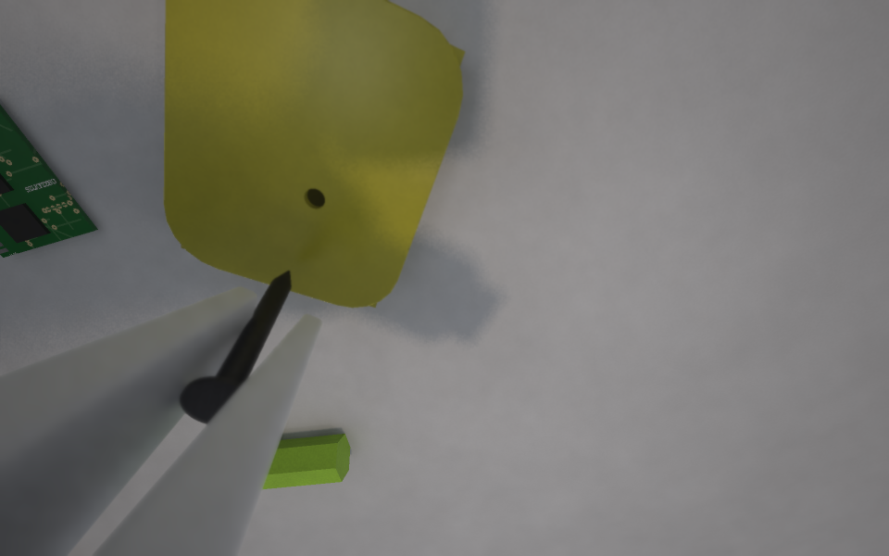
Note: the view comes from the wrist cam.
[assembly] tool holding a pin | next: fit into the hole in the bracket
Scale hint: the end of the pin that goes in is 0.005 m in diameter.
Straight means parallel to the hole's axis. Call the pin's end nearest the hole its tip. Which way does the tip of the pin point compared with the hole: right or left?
Left
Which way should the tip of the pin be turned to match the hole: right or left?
Right
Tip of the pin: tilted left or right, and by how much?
Left by 6°
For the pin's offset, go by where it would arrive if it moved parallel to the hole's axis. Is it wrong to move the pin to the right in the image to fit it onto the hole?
No
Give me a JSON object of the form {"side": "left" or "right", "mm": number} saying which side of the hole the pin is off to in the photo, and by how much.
{"side": "left", "mm": 9.5}
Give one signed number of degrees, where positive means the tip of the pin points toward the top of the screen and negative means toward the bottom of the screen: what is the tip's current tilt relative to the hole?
3
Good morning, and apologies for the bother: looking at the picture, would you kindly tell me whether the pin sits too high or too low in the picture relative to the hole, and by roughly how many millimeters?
Too low, by 19.4 mm
